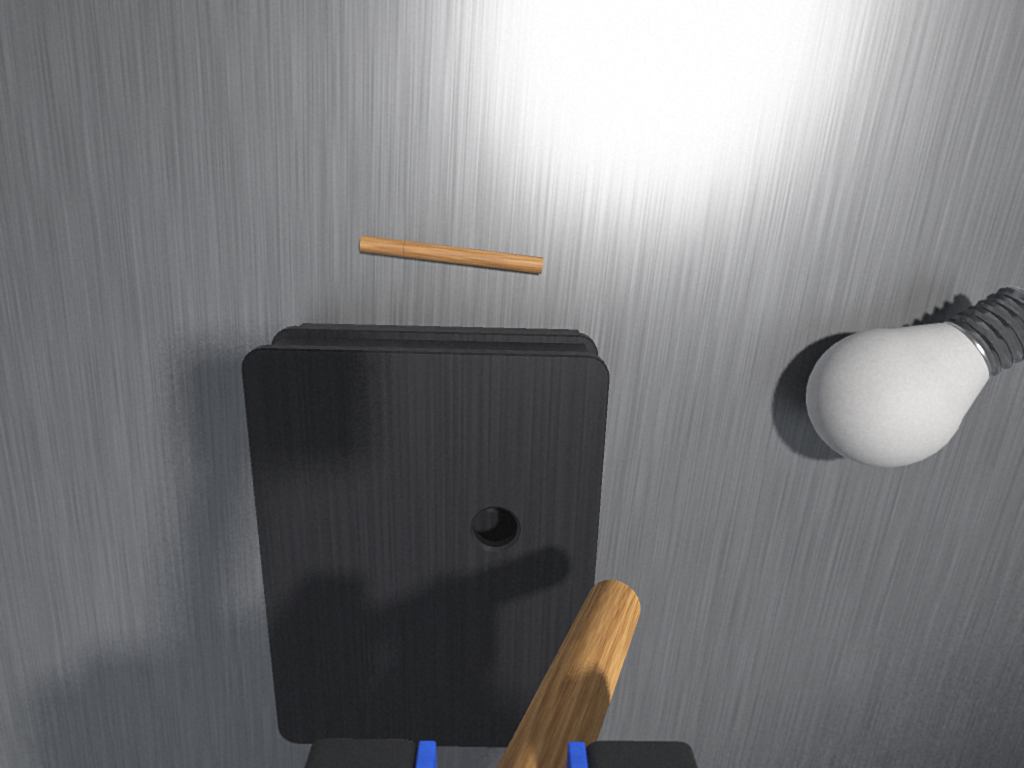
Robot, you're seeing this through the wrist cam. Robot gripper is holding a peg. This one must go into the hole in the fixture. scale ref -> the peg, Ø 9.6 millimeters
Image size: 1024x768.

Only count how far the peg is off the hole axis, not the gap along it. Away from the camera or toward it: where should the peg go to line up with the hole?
Away from it

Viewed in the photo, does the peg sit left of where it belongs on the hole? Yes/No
No

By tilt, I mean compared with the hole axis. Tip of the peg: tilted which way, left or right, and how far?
19° to the right

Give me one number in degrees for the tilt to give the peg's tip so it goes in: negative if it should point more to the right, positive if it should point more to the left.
+19°

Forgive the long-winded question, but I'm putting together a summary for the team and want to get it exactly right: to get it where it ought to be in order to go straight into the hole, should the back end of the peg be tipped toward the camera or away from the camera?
Away

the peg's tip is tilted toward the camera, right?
no
